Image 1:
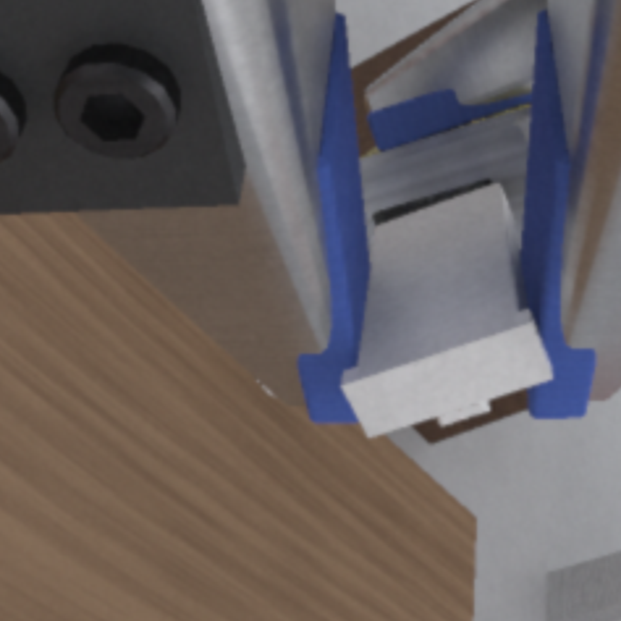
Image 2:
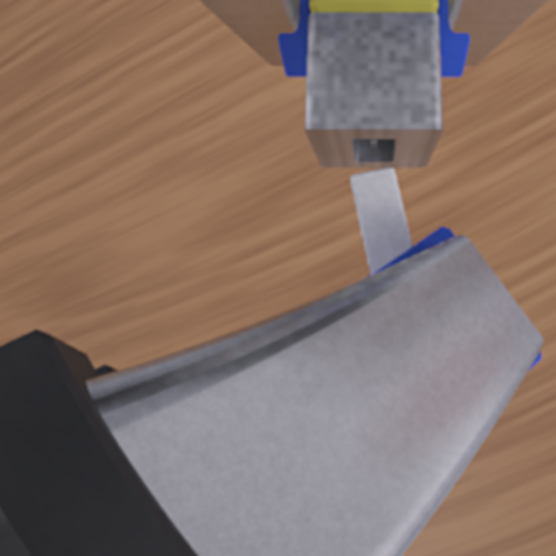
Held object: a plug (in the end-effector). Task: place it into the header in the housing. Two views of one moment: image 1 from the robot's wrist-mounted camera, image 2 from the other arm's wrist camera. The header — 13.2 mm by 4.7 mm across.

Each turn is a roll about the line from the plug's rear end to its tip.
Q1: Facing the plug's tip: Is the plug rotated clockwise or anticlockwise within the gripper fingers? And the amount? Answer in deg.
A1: 20 degrees clockwise

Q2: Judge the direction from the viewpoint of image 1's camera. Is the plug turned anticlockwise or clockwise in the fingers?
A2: Anticlockwise
